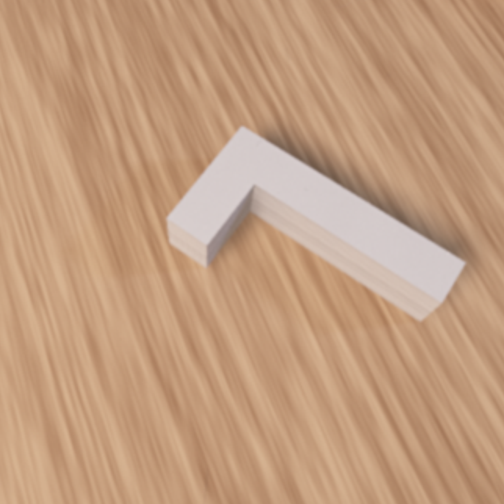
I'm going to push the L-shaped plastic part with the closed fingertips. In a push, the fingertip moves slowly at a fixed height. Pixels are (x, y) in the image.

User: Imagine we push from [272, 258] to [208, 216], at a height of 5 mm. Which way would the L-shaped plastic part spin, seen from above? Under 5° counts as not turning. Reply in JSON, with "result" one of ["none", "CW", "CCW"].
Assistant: {"result": "CW"}
